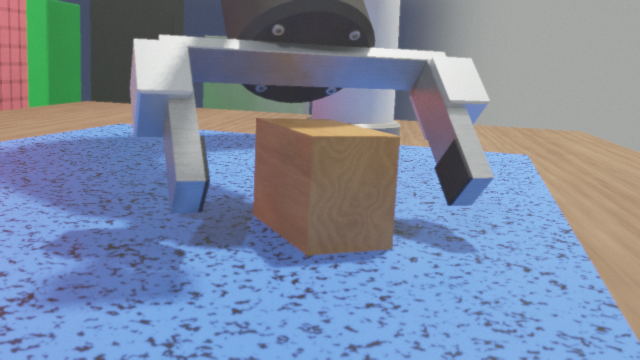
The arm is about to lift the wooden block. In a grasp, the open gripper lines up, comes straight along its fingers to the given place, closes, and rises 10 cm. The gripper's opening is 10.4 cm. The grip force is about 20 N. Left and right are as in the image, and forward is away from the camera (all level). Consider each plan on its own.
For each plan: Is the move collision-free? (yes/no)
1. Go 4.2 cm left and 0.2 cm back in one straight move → no
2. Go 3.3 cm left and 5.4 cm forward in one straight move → yes
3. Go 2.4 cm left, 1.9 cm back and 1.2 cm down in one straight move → no
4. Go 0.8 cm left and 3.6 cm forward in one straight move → yes
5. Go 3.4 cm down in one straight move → no
